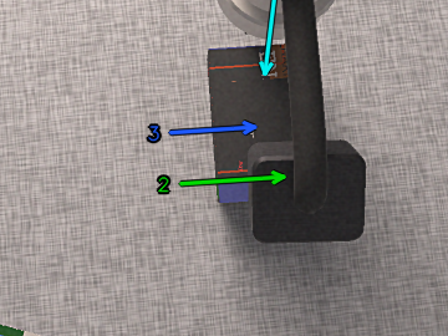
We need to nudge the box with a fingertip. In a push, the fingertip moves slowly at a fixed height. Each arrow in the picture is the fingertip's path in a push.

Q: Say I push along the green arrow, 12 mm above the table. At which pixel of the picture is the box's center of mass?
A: [262, 123]

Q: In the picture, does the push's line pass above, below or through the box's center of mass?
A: Below it

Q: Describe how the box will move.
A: It slides, and turns counterclockwise by about 40° (seen from above).
